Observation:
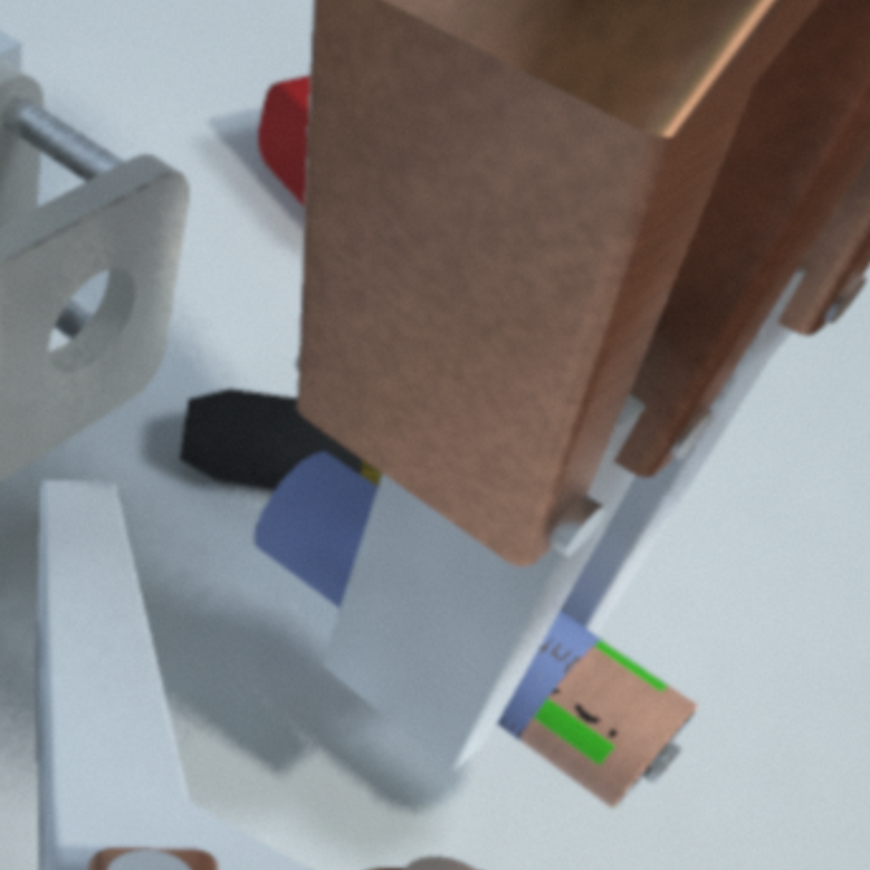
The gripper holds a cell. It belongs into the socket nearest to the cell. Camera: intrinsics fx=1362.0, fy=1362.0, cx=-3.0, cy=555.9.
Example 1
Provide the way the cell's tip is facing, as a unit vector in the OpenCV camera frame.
[-0.69, -0.57, 0.44]

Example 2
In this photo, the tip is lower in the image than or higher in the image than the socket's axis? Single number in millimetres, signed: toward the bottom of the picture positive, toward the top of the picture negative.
3.1

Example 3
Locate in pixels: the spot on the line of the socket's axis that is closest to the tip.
(298, 473)

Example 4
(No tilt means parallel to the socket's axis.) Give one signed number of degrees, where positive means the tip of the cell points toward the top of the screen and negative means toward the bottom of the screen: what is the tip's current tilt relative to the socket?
-1.6

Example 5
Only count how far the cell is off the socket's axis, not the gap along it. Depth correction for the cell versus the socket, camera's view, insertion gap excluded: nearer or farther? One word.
nearer

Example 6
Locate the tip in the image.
(289, 499)

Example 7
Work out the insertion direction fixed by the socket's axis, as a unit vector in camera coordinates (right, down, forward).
[-0.66, -0.59, 0.46]

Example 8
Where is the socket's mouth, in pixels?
(93, 321)

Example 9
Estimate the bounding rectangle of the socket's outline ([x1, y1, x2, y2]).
[49, 268, 135, 372]

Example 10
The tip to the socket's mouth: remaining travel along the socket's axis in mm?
35.7 mm

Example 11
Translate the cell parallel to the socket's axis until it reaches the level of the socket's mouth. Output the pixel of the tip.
(89, 348)

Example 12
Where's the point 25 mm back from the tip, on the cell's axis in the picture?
(460, 620)

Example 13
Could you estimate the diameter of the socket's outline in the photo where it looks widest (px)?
121

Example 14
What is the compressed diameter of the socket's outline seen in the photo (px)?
61
